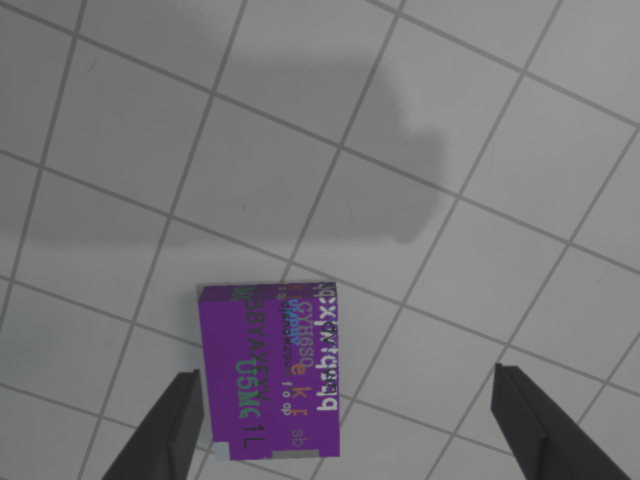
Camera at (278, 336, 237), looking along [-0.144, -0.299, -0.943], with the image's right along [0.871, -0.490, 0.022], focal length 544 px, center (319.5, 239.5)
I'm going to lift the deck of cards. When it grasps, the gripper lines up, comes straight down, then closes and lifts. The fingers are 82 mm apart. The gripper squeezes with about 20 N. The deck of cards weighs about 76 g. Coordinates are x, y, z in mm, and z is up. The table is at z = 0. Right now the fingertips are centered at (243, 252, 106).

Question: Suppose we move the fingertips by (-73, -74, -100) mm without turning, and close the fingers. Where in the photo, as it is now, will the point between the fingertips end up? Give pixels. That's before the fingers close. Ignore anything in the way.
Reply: (278, 440)

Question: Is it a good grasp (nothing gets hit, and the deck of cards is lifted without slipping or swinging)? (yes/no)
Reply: yes

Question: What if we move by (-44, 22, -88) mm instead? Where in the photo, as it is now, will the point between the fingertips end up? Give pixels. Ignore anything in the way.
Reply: (220, 275)

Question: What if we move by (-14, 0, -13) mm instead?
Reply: (304, 383)
